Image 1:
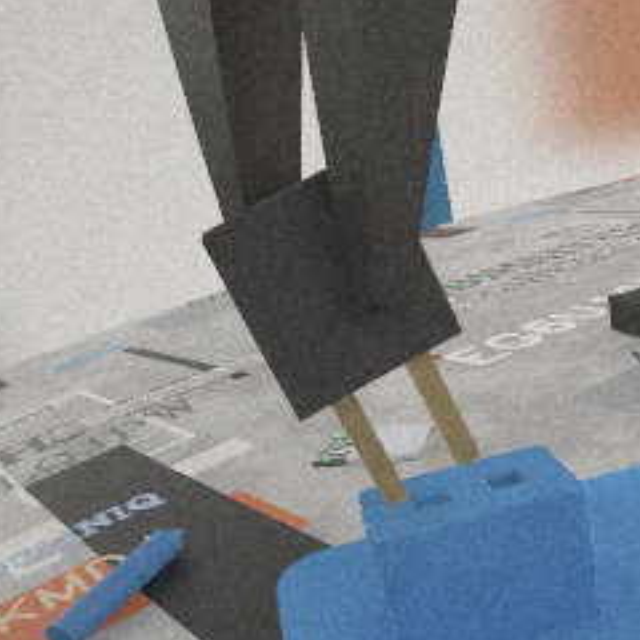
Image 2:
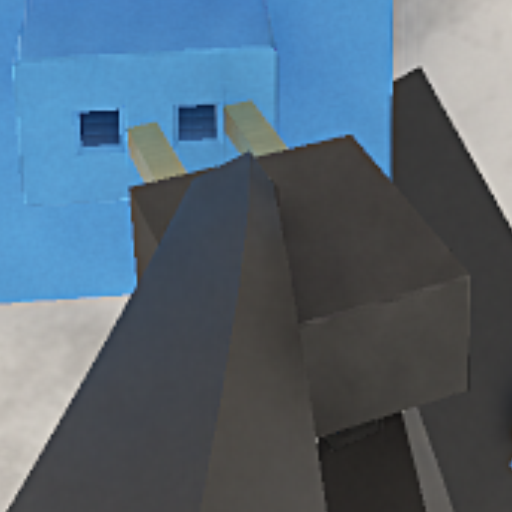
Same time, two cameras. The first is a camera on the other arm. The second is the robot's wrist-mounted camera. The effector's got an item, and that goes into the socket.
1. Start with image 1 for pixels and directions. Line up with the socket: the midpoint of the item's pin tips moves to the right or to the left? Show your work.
Leading end at (432, 478), socket at (466, 488)
Gap along the axis ≈ 3.9 mm
Pushed straight in, it lands at (437, 501)
Its miss has a component of 31.0 px to the left
Scale that way ≈ 6.61 px/mm
Offset = 31.0 / 6.61 = 4.7 mm
Answer: right
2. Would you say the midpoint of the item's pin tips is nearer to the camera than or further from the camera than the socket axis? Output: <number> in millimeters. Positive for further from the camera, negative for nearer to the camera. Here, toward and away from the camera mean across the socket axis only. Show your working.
Image 1: leading end at (432, 478), socket at (466, 488)
Image 2: leading end at (191, 126), socket at (149, 128)
Let g be the gap along the axis, d the offset away from image 1's camera, and s the offset to the right in image 1
s ≈ -4.7 mm
In image 1 it looks 2.3 mm out along the axis: 0.91 g + 0.41 d + 0.01 s = 2.3
In image 2 it looks -0.1 mm out along the axis: 0.47 g + 0.88 d - 0.12 s = -0.1
Solving: g = 3.8 mm, d = -2.8 mm
Answer: -2.8
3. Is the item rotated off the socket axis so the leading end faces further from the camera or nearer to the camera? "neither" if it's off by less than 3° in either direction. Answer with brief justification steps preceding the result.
If it were straight, the item would be seen about 67° from end-on
It's seen about 67° from end-on
Its tail end leans 67 - 67 = 0°
Answer: neither
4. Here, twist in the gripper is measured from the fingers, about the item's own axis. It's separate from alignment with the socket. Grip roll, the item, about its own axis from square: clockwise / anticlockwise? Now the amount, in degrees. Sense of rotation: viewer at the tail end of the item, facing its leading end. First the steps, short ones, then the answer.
Across its leading end, its midline runs from (386, 504) to (478, 452)
Square in the fingers, that would run from (397, 510) to (465, 448)
So it's rolled about 28° clockwise
Answer: 28° clockwise
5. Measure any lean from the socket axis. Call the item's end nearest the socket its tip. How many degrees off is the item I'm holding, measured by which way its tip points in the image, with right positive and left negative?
16°
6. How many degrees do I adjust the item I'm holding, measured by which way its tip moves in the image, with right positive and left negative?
-16°
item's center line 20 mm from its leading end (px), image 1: (371, 362)
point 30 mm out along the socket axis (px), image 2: (150, 269)
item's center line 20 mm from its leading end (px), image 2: (247, 215)
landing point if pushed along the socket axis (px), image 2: (190, 111)
